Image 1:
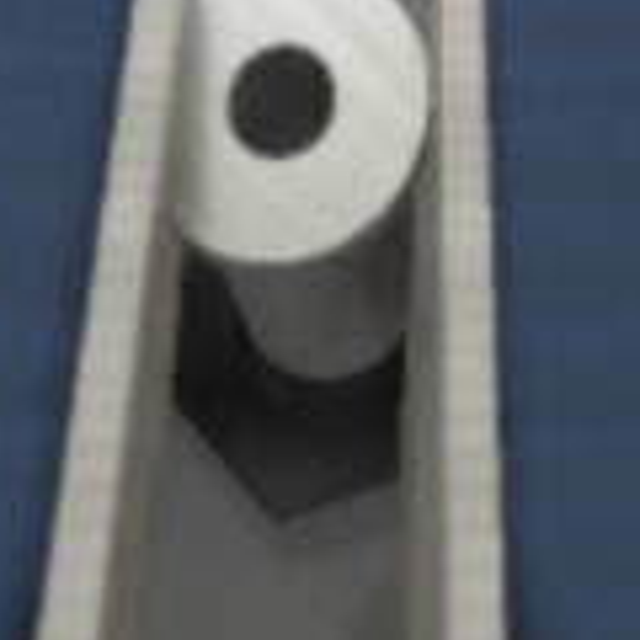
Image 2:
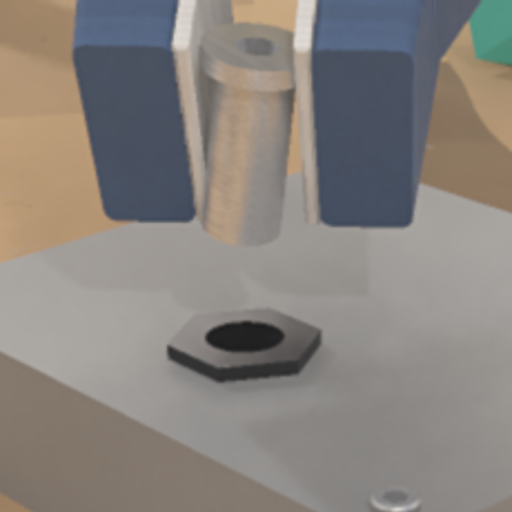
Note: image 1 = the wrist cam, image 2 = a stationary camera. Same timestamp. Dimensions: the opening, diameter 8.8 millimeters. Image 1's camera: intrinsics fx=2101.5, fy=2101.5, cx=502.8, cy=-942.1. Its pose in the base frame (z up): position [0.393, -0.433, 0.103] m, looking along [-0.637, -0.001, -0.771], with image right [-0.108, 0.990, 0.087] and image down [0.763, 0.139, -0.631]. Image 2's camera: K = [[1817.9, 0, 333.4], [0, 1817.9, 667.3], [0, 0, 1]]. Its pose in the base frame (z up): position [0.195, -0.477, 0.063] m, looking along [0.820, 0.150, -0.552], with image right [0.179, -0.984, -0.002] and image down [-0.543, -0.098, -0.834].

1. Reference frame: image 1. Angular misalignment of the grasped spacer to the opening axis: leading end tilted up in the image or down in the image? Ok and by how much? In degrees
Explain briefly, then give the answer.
Leading end at (330, 272)
10 mm back along its center line: (307, 191)
If it were straight, that would be at (336, 226)
The difference has a component of 36.0 px up in the image
At about 27.21 px/mm, that's 36.0 / 27.21 = 1.3 mm
Its top leans asin(1.3 / 10) = 7° that way, so its leading end points down in the image
=> down, 7 deg

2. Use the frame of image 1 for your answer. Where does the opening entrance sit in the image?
(324, 314)

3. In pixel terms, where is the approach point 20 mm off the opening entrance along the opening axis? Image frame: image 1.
(334, 232)

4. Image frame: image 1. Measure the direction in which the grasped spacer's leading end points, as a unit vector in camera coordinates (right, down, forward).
[0.04, 0.73, 0.68]

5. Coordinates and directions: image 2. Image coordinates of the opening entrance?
(244, 336)

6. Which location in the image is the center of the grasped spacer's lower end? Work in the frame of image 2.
(241, 226)

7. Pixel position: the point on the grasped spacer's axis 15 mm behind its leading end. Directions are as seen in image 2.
(253, 91)

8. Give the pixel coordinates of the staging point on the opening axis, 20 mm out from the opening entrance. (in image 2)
(239, 155)

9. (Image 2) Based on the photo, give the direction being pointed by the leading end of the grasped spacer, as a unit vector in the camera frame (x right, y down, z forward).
[-0.11, 0.74, 0.66]

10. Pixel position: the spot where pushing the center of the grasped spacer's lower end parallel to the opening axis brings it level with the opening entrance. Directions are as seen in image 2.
(244, 335)

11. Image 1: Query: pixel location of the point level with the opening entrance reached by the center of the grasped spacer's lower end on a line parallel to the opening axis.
(324, 318)
